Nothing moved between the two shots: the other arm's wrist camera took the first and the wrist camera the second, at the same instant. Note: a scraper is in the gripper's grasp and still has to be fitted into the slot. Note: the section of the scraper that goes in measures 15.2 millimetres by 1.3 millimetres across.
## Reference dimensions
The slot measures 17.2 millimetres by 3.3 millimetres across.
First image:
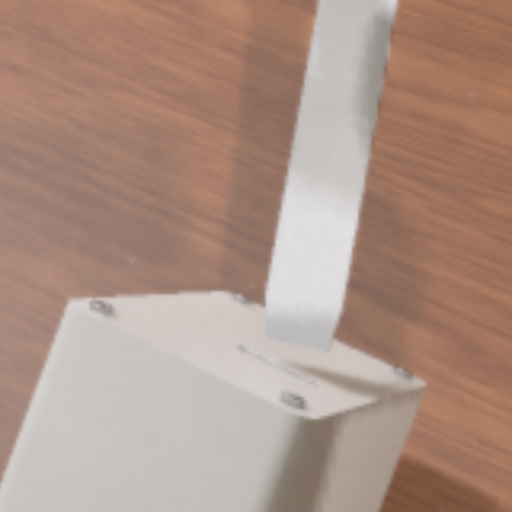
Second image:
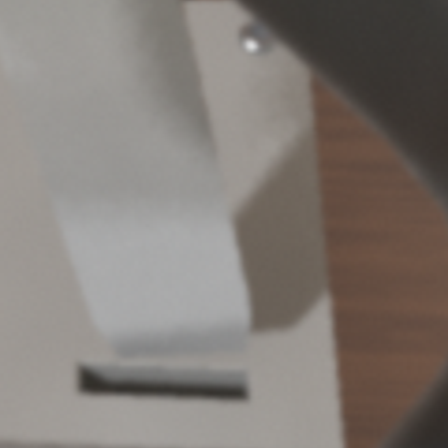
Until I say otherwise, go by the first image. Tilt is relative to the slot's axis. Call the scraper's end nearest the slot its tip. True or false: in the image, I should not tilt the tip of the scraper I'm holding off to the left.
False
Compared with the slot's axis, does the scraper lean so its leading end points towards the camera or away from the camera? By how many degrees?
towards, 3°
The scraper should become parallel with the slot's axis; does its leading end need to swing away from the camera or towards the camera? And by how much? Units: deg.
away, 3°
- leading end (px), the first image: x=296, y=344
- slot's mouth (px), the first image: x=278, y=365
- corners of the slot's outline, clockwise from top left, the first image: x=235, y=347, x=242, y=346, x=322, y=384, x=316, y=385
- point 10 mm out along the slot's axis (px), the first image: x=297, y=315
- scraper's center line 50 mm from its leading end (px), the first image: x=344, y=80
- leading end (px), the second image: x=182, y=352
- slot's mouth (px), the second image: x=164, y=380
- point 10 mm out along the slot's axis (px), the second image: x=169, y=334
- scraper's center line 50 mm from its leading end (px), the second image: x=101, y=69
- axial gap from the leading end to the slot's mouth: 4.9 mm
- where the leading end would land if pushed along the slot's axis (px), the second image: x=179, y=374
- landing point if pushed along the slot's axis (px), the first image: x=287, y=369
